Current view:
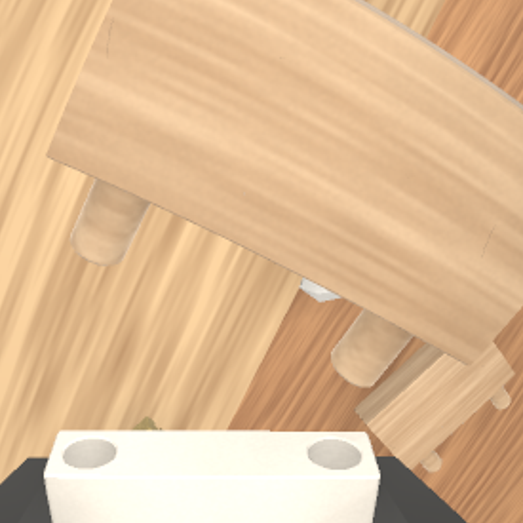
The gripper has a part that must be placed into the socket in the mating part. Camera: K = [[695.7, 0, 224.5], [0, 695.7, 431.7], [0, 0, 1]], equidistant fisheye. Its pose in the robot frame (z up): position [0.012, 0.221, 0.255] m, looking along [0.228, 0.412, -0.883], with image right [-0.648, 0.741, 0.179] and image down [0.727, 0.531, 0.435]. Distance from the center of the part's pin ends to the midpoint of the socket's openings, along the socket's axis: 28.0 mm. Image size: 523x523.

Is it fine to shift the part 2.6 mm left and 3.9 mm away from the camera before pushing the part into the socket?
No. Swing the part's back end 27 degrees left and 10 degrees away from the camera, pivoting on its leading end. Roll it 2 degrees counterclockwise, as seen from its back end. Then make that move, and guide it straight in.

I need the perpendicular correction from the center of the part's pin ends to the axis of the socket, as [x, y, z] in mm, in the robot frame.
[0.9, -1.8, -4.2]

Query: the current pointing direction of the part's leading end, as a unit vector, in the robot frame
[0.90, 0.26, -0.35]

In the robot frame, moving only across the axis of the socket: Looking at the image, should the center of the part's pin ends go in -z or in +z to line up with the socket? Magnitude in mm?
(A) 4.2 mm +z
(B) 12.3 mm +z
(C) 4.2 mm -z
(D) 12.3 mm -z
C

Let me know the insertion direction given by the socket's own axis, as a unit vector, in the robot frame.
[0.74, 0.66, -0.13]

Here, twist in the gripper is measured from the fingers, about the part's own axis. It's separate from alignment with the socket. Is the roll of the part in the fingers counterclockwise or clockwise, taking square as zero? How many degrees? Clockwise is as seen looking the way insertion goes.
counterclockwise, 15 degrees
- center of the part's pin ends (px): [228, 311]
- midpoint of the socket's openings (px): [211, 452]
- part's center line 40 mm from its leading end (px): [377, 78]
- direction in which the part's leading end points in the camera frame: [-0.45, 0.64, 0.62]
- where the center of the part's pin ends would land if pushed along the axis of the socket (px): [227, 465]
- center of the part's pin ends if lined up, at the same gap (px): [211, 301]
